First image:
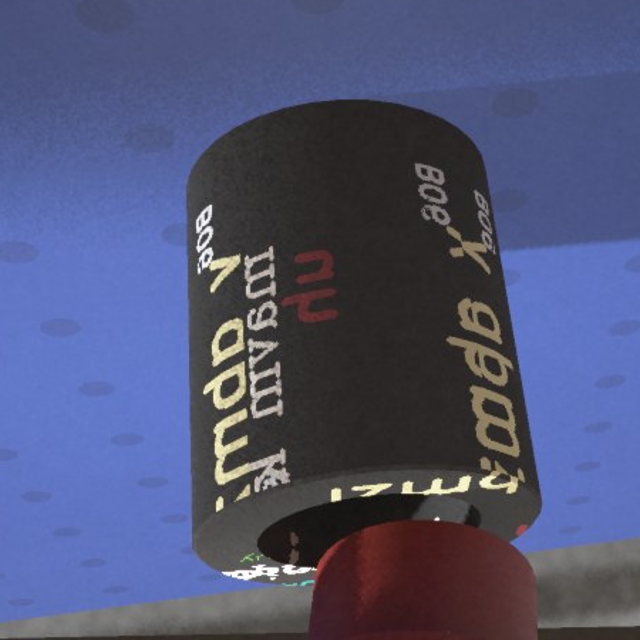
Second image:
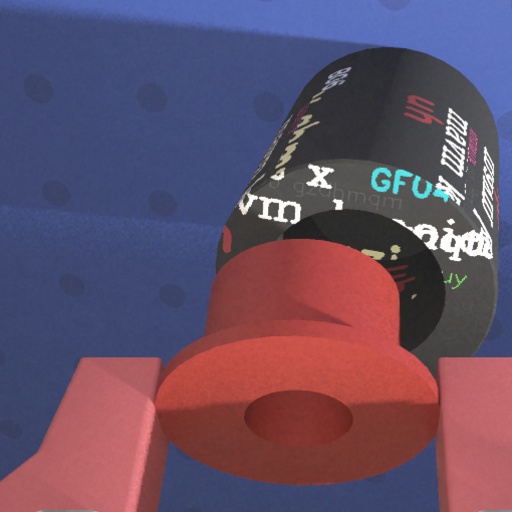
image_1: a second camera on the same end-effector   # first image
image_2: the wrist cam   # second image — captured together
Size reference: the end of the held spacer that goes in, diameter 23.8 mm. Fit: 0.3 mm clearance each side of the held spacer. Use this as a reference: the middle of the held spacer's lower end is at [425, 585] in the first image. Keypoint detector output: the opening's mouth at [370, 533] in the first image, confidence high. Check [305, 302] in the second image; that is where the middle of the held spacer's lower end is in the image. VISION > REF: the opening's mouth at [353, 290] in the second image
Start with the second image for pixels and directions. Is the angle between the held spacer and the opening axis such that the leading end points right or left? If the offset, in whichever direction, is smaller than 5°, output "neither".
Left
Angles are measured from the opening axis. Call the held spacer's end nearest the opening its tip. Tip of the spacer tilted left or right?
Left
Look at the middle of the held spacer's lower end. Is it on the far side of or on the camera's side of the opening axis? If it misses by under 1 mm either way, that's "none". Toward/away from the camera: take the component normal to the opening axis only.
none
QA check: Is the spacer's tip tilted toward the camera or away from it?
The tip is tilted 15° toward the camera.
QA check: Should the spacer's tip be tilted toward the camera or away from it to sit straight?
The tip should be tilted 15° away from the camera.
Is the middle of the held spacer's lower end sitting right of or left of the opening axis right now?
Left
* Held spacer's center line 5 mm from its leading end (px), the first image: [423, 627]
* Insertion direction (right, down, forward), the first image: [-0.14, -0.85, 0.51]
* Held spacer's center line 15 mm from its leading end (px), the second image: [299, 405]
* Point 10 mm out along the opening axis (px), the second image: [341, 334]
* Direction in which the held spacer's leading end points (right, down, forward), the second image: [0.00, -0.73, 0.68]
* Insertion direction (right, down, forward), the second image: [0.14, -0.49, 0.86]
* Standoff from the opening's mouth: 6 mm
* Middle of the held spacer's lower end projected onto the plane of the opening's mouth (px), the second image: [314, 276]
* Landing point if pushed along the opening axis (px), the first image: [419, 531]
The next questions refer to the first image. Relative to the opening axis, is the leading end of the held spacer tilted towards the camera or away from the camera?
Away
